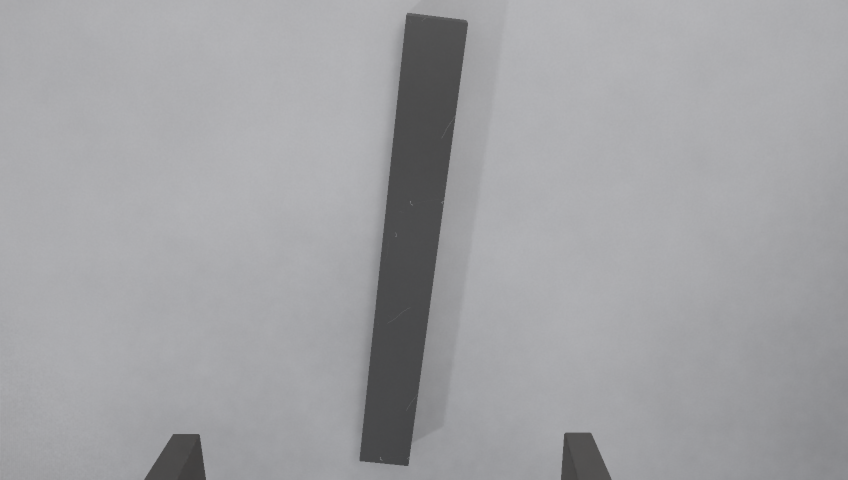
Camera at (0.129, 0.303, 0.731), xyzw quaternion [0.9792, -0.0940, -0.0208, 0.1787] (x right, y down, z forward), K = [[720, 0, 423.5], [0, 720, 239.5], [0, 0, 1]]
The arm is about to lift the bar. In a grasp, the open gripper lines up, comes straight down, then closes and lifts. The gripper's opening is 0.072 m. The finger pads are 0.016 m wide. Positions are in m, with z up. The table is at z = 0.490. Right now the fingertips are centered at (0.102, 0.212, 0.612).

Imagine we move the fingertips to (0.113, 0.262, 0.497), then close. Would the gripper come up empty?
No.

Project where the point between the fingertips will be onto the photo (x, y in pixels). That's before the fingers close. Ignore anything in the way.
(404, 110)

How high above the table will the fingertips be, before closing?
0.007 m

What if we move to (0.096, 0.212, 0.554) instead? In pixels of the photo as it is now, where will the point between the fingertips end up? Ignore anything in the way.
(374, 335)

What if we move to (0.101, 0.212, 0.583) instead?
(385, 390)

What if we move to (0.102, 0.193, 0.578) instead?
(406, 441)

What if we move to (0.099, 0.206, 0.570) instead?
(386, 383)

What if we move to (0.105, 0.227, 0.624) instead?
(376, 443)
